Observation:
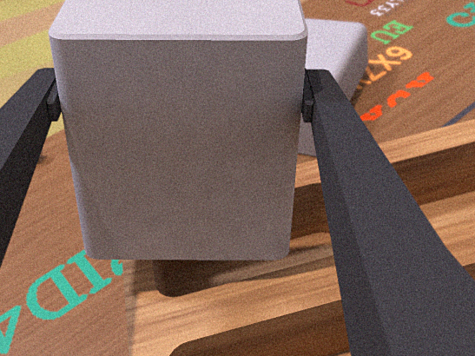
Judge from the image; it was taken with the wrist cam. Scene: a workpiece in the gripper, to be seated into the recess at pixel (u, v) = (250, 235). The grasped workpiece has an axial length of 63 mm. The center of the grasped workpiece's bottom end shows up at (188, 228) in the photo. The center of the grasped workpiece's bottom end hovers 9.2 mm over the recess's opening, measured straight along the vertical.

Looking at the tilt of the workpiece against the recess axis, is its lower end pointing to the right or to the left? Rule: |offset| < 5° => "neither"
left
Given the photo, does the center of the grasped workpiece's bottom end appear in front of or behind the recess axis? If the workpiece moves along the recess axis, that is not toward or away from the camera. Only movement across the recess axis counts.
in front
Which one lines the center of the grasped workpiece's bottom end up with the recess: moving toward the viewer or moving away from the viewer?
away
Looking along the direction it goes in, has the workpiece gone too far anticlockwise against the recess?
No
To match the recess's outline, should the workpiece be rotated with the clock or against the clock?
against
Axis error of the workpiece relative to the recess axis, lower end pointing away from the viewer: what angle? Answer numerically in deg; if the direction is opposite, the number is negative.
0
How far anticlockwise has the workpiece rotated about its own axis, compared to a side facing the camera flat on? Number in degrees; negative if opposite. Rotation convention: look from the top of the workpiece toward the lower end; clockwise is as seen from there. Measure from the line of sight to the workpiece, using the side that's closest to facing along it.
-4
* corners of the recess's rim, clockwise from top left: (147, 225), (330, 178), (365, 246), (157, 302)
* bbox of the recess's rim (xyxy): [147, 178, 365, 302]
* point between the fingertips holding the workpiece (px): (184, 76)
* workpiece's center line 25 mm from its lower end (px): (186, 153)
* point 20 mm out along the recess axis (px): (240, 182)
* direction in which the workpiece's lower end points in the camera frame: [0.00, 0.84, 0.54]
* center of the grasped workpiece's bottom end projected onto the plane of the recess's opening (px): (195, 251)
